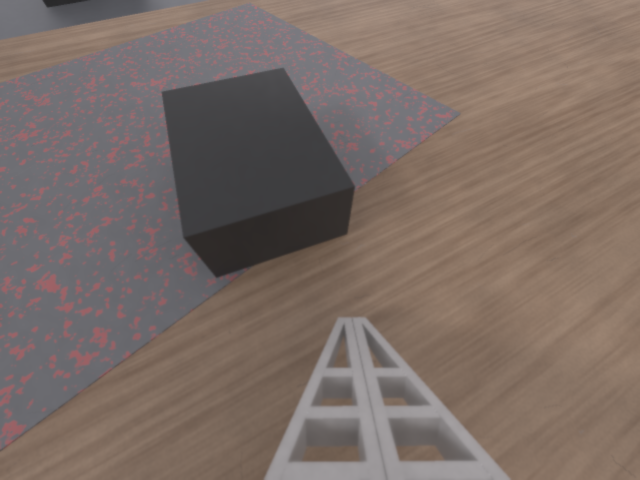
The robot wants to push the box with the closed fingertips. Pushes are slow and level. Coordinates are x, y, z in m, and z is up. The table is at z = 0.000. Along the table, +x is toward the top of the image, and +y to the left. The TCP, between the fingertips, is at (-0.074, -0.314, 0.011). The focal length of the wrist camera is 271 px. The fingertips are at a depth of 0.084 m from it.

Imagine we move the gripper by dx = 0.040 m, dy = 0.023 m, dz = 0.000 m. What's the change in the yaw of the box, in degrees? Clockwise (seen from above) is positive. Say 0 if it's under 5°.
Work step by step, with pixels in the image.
The push goes from (351, 323) to (286, 218).
In the image, it goes mostly up.
The center of mass is at (253, 162). Projected to the push's height, it's at (255, 168).
The push's line passes through the center of mass.
Pushing up, through the center of mass, slides it with almost no turn.
Answer: 0

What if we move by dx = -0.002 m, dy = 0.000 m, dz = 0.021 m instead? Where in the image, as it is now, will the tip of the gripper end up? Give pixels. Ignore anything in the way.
(360, 311)

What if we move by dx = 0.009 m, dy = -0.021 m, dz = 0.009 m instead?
(424, 285)
